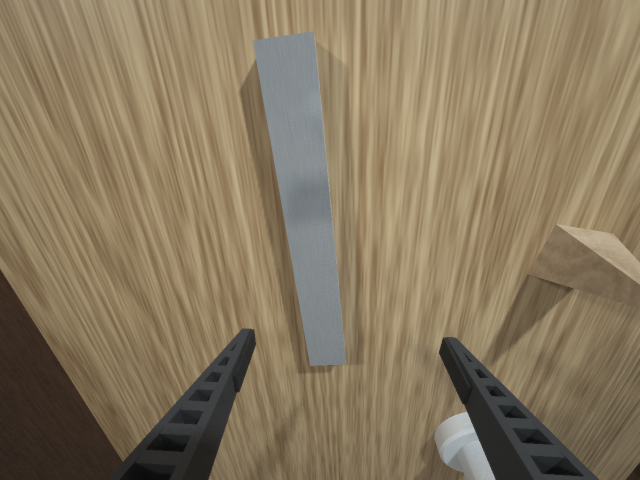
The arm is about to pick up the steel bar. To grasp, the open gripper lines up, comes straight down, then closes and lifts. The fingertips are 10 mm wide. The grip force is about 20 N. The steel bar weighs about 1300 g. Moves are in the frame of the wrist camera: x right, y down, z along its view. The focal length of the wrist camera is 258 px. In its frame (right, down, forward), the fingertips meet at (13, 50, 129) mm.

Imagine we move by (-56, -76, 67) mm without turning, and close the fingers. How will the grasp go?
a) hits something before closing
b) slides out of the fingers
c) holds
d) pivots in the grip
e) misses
a
